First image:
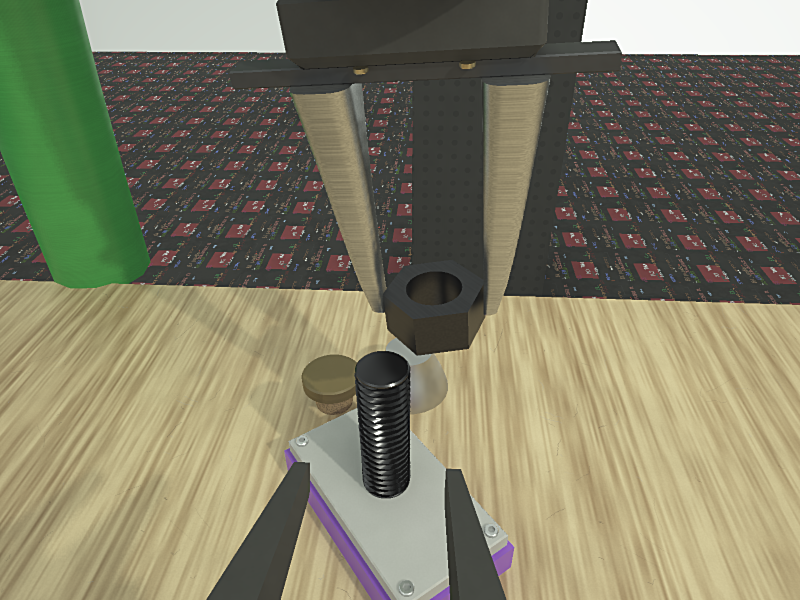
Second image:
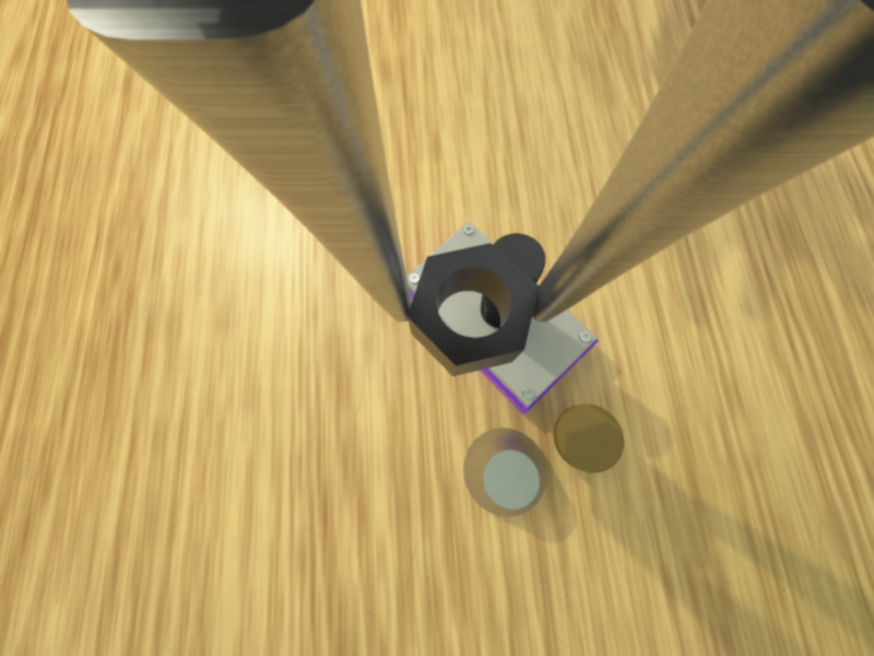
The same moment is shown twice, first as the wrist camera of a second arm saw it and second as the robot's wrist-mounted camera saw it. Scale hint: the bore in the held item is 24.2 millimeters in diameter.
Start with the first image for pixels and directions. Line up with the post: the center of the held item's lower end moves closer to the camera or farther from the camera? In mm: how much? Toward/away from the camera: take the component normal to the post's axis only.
Closer, 24 mm
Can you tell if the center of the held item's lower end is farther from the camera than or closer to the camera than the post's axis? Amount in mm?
Farther, 24 mm
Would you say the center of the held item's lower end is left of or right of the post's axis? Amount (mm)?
Right, 24 mm
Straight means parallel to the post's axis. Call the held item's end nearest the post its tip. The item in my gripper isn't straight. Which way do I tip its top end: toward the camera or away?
Away from the camera.
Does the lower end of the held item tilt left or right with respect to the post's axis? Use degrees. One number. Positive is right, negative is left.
4.6
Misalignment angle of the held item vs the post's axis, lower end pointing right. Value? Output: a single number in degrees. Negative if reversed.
4.6
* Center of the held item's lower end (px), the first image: [436, 324]
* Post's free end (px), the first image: [382, 367]
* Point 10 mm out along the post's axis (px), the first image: [381, 349]
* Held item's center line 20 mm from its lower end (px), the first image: [433, 288]
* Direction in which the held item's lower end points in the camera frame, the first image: [0.09, 0.79, 0.61]
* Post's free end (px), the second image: [517, 258]
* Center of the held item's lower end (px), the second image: [468, 320]
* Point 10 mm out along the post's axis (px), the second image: [520, 246]
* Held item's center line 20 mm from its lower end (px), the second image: [473, 301]
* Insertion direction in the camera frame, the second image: [0.07, 0.24, 0.97]
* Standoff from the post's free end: 5 mm
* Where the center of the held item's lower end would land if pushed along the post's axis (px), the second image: [468, 323]
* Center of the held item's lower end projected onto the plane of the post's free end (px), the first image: [436, 331]
